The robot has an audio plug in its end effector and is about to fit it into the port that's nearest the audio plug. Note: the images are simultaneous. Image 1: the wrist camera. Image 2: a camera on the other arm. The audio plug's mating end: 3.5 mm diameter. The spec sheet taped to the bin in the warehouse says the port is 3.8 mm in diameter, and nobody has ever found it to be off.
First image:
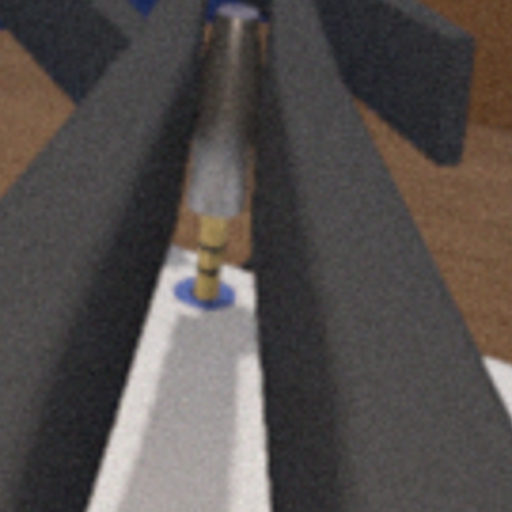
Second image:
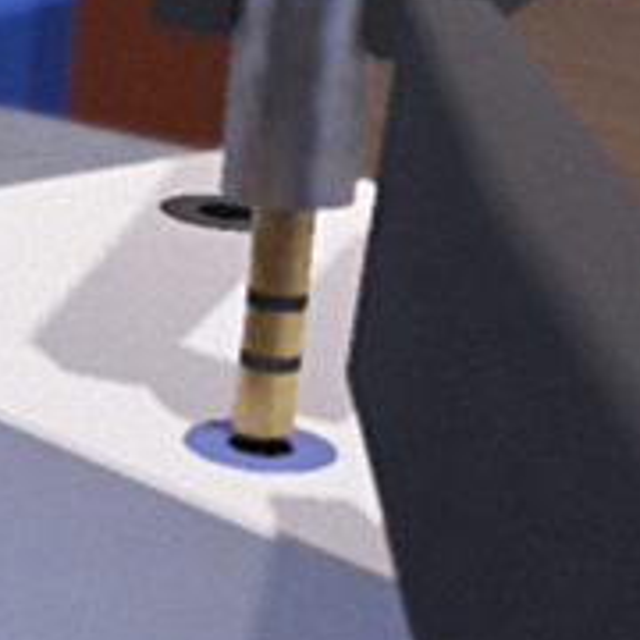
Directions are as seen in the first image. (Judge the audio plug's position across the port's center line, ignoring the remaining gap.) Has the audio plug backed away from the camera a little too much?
No
